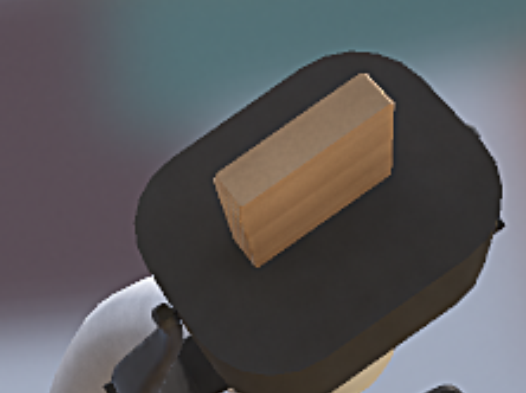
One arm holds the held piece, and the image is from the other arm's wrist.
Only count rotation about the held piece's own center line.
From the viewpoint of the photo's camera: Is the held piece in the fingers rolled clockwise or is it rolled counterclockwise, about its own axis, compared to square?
Counterclockwise
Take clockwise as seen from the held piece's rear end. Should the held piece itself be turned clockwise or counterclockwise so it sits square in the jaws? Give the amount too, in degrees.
5 degrees counterclockwise
